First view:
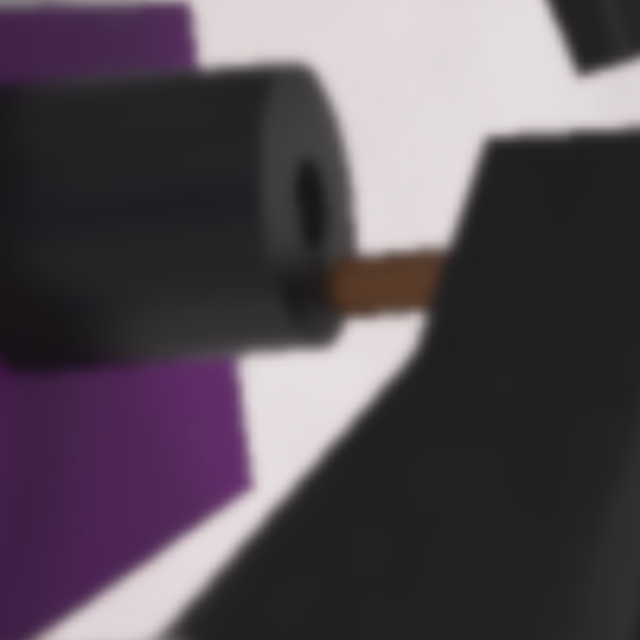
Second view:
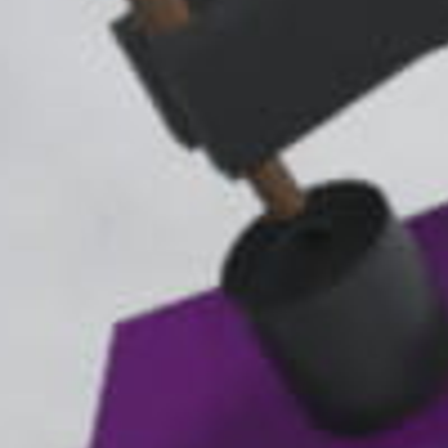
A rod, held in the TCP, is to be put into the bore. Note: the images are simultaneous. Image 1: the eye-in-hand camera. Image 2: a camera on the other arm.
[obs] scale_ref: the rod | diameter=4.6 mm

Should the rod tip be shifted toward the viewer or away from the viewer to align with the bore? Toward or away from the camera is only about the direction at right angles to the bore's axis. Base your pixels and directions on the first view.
toward

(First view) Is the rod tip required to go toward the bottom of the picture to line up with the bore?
no

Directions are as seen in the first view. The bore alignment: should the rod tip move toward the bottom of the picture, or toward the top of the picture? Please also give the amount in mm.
up, 6 mm

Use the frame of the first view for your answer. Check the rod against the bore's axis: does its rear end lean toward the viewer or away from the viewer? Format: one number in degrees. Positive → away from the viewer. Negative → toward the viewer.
1
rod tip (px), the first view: (333, 289)
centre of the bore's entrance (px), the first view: (312, 205)
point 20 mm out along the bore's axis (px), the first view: (606, 181)
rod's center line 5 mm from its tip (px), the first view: (406, 282)
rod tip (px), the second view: (290, 211)
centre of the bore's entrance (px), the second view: (303, 241)
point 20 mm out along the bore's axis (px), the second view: (214, 95)
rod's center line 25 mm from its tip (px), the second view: (174, 33)
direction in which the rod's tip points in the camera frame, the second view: [0.50, 0.76, 0.42]
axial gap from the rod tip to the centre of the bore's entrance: 0 mm
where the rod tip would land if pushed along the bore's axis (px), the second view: (291, 212)
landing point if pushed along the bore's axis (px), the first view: (330, 289)

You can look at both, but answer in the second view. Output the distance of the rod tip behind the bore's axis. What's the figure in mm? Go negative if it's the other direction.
6

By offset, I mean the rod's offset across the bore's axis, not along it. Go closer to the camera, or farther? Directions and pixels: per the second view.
Closer.

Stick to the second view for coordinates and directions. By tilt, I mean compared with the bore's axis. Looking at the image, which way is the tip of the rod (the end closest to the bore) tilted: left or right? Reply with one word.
right

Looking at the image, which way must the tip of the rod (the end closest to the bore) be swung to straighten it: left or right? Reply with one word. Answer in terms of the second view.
left

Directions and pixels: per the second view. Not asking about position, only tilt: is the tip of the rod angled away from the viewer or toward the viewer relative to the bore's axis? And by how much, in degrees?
0°
